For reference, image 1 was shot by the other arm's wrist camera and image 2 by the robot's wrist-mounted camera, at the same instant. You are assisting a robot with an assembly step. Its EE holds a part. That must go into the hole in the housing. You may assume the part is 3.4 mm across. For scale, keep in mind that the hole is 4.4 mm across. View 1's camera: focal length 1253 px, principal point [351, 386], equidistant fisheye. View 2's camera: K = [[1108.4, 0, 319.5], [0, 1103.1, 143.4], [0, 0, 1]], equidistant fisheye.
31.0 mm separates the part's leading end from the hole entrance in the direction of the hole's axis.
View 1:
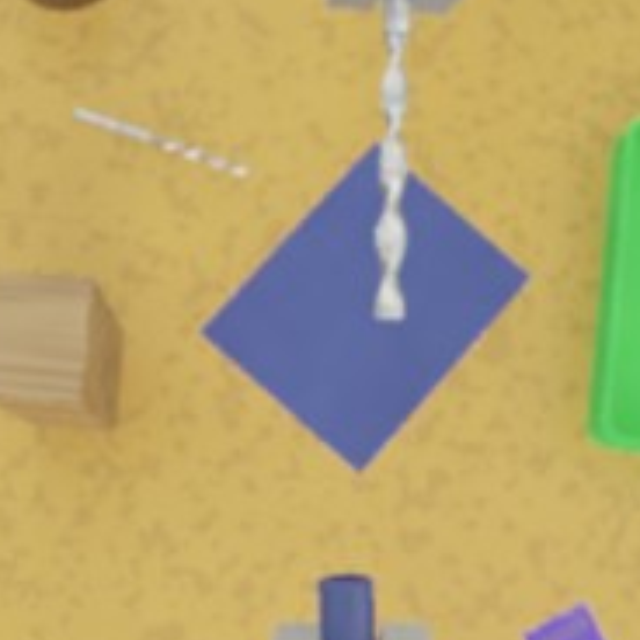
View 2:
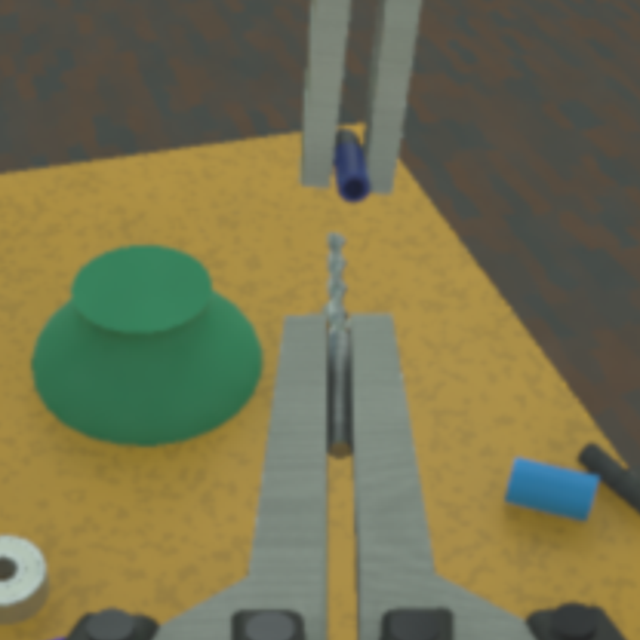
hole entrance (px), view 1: [345, 577]
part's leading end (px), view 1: [389, 318]
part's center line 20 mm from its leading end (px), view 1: [393, 147]
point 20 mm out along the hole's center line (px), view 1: [337, 413]
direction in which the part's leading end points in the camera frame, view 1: [-0.03, 1.00, 0.04]
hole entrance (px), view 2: [354, 188]
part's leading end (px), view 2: [337, 237]
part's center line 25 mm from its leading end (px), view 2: [338, 309]
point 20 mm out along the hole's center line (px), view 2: [364, 235]
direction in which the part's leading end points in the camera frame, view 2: [0.01, -0.37, 0.93]
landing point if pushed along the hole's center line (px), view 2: [325, 164]
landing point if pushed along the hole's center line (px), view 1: [400, 582]

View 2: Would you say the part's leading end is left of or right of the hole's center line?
left

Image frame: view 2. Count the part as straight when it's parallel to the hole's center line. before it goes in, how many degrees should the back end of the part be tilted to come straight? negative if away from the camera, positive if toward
-2°

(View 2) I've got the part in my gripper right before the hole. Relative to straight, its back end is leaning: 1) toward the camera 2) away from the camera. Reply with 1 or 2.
1

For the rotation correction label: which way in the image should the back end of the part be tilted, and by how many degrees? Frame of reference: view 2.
Right, 4°

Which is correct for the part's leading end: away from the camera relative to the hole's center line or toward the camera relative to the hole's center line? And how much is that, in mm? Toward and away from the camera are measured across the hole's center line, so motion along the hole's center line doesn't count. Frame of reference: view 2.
6.6 mm toward

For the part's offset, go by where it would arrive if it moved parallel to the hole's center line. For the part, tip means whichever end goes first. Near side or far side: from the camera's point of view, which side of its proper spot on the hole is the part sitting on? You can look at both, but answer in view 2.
Near side

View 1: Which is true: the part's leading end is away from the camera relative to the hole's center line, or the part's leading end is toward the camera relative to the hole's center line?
toward
